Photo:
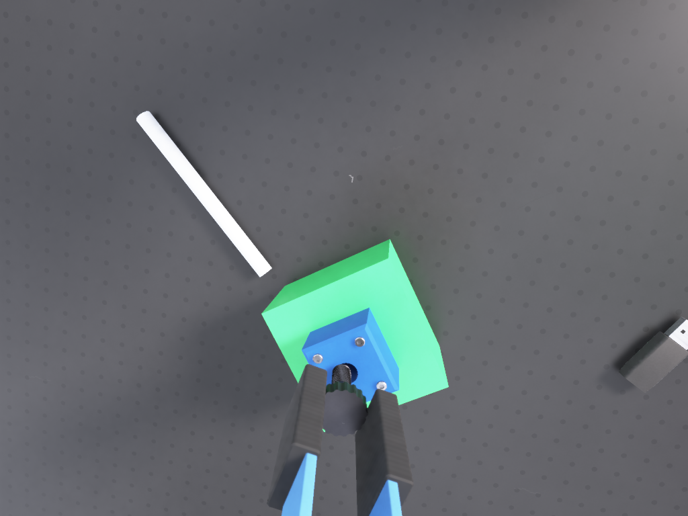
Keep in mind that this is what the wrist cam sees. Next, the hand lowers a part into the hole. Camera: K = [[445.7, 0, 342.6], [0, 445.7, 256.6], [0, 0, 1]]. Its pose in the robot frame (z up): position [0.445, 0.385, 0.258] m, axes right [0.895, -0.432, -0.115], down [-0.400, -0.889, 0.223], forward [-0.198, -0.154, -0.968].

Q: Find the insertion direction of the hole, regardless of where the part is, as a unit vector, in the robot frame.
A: [0.00, 0.00, -1.00]
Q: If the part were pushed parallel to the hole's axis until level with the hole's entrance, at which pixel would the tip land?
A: (341, 371)
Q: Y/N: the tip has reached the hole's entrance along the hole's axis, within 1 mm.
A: Yes
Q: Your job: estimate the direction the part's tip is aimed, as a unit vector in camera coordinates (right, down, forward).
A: [0.01, -0.27, 0.96]
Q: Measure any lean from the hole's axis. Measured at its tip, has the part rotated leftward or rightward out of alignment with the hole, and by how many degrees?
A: Leftward, 6°
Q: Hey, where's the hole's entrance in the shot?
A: (346, 373)
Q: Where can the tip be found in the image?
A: (341, 372)
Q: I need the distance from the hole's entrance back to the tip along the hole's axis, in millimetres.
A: 0.6
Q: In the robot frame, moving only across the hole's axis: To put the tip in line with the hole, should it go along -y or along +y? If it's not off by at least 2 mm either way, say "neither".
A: neither
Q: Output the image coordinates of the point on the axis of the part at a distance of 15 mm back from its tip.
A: (341, 392)
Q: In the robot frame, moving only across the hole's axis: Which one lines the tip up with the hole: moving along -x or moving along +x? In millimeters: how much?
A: 1.6 mm +x
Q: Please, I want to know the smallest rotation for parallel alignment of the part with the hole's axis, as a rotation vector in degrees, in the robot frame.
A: [-5, -4, 0]
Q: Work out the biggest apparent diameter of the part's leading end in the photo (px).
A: 18
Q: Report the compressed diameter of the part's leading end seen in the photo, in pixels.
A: 16
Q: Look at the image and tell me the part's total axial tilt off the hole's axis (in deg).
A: 7
